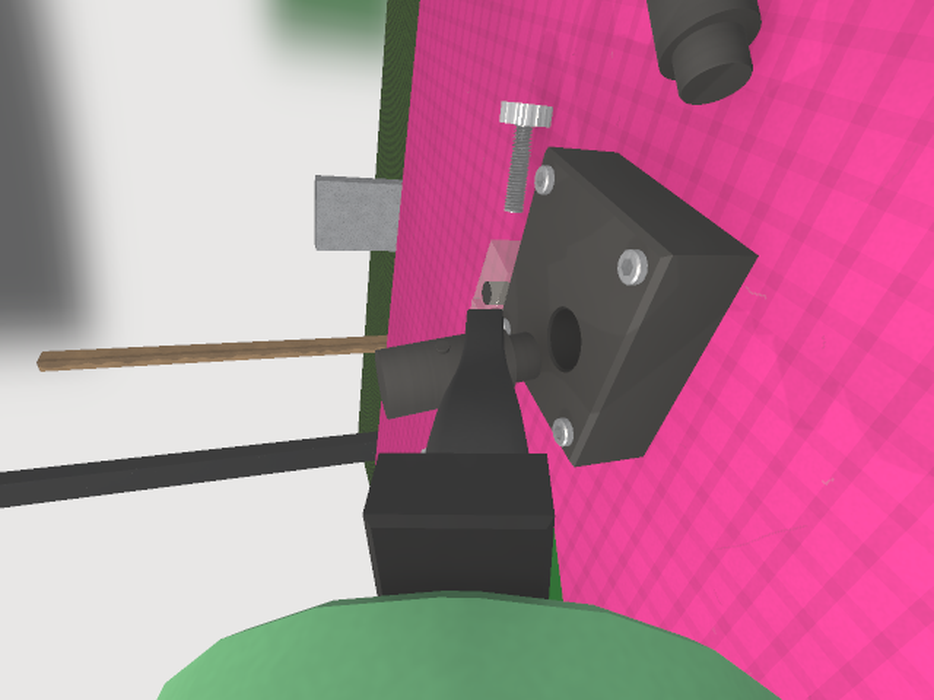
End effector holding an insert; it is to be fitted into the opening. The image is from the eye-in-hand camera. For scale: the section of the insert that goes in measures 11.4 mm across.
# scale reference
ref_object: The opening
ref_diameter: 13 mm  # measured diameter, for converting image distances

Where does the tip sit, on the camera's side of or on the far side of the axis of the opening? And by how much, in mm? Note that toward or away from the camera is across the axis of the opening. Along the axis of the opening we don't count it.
13 mm to the far side
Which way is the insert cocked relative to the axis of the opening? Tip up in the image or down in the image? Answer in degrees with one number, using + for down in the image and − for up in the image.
-7
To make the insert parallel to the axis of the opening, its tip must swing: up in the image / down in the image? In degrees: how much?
7° down
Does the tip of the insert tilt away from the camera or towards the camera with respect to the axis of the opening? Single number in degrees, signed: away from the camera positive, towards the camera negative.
-6
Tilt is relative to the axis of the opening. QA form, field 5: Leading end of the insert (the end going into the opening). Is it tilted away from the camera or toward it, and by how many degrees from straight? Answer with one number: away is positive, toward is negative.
-6°
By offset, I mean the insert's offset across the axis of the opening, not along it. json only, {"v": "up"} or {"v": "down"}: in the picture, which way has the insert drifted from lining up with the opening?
{"v": "down"}
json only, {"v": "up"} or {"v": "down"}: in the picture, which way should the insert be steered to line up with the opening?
{"v": "up"}
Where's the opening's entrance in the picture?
(563,339)
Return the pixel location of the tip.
(531,355)
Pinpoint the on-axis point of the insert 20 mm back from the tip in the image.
(450,371)
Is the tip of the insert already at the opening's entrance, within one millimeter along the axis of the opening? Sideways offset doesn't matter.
Yes
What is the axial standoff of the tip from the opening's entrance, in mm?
1
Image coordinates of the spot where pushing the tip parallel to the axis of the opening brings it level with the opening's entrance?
(535,354)
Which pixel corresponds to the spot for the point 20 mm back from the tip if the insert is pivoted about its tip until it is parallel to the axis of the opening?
(451,360)
